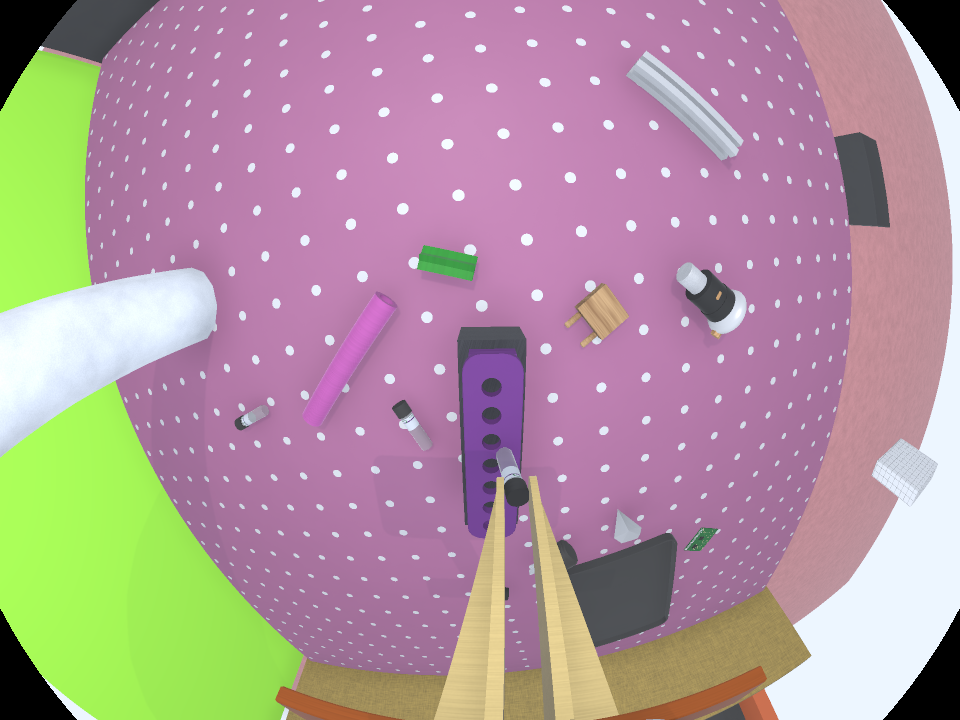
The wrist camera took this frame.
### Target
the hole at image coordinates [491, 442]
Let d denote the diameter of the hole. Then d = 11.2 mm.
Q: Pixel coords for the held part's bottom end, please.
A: (503, 453)
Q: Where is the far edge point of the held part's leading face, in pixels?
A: (504, 460)
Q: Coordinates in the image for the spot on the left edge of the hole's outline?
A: (482, 442)
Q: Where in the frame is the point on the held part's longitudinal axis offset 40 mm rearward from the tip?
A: (518, 496)
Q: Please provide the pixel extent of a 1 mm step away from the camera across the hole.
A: 1.4
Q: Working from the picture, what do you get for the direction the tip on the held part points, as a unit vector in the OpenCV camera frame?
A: [-0.12, -0.29, 0.95]
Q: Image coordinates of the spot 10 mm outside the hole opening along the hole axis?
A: (491, 451)
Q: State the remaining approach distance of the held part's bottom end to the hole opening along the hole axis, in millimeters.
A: 2.1 mm
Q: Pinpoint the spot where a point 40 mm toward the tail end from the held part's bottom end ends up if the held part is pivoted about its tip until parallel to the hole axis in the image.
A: (508, 496)
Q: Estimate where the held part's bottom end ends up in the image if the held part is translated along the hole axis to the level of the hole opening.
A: (503, 452)
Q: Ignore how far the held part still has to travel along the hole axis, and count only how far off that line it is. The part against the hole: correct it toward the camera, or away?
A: toward the camera
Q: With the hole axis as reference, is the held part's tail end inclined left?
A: no
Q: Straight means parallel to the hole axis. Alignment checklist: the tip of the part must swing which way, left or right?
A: right
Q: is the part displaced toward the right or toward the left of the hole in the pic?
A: toward the right
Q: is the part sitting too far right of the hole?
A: yes
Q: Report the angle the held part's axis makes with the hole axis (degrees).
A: 7°
